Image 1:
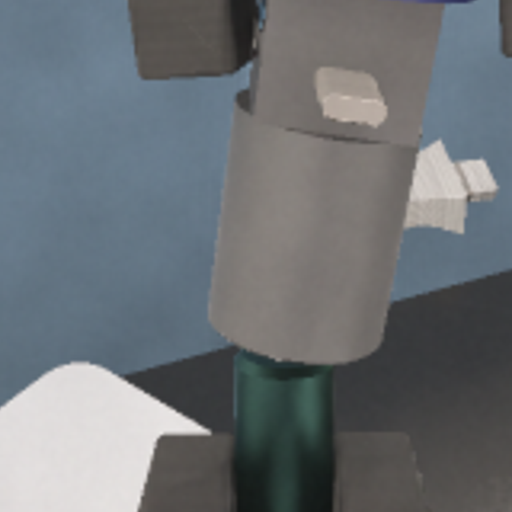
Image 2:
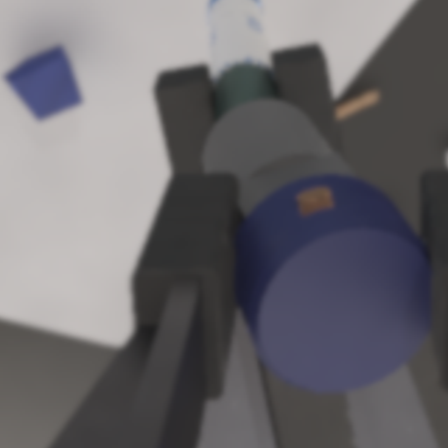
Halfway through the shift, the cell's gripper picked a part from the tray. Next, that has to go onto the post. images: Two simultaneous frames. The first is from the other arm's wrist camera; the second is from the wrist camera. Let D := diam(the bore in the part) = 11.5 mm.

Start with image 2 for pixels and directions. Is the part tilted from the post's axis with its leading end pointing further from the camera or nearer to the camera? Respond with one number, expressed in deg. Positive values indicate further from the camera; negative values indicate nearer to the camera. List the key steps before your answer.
Leading end at (262, 154)
50 mm back along its center line: (346, 306)
If it were straight, that would be at (283, 297)
The difference has a component of 21.1 px further from the camera
At about 7.37 px/mm, that's 21.1 / 7.37 = 2.9 mm
Its rear end leans asin(2.9 / 50) = 3° that way, so its leading end points nearer to the camera
So: -3
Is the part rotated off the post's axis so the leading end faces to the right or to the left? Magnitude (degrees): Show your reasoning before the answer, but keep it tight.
Leading end at (262, 154)
50 mm back along its center line: (346, 306)
If it were straight, that would be at (283, 297)
The difference has a component of 61.8 px to the right
At about 8.33 px/mm, that's 61.8 / 8.33 = 7.4 mm
Its rear end leans asin(7.4 / 50) = 9° that way, so its leading end points to the left
So: Left, 9°
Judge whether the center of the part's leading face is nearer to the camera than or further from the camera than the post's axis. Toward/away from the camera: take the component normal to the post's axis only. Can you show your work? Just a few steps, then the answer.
Image 2: leading end at (262, 154), post at (251, 138)
Image 1: leading end at (295, 326), post at (284, 352)
Let g be the gap along the axis, d the offset away from image 2's camera, and s the offset to the right in image 2
s ≈ 1.3 mm
In image 2 it looks 2.8 mm out along the axis: 0.33 g + 0.94 d - 0.01 s = 2.8
In image 1 it looks 2.8 mm out along the axis: 0.93 g - 0.37 d - 0.02 s = 2.8
Solving: g = 3.7 mm, d = 1.7 mm
So: Further
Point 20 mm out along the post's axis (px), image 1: (283, 172)
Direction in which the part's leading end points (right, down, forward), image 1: [-0.18, 0.87, 0.45]
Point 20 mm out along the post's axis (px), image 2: (257, 183)
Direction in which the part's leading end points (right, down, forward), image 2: [-0.33, -0.36, 0.87]
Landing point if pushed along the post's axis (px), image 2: (260, 146)
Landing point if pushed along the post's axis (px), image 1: (295, 358)
